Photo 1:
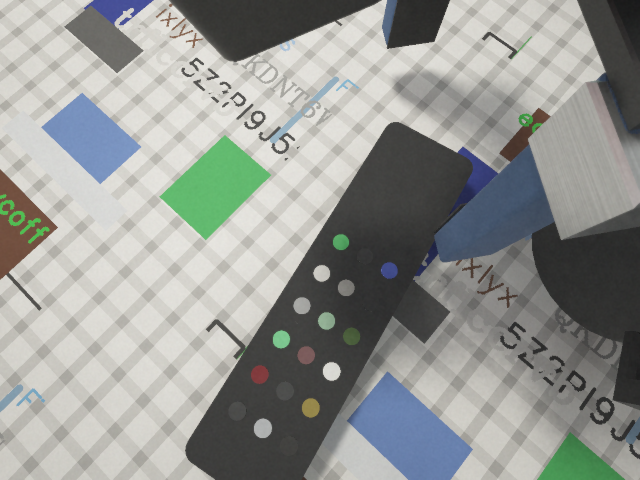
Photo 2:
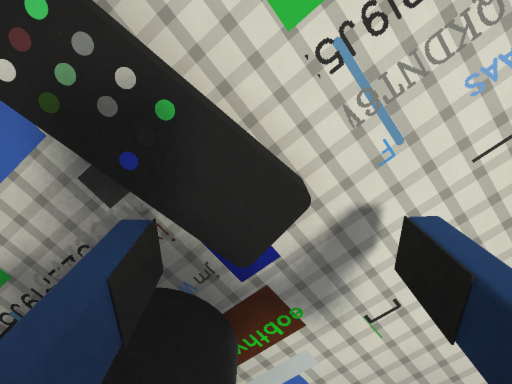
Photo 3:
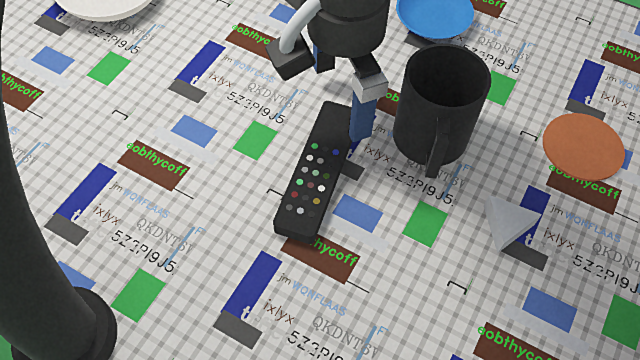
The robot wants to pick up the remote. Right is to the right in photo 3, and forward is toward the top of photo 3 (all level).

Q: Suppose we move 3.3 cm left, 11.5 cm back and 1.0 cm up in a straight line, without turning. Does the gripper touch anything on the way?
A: No.
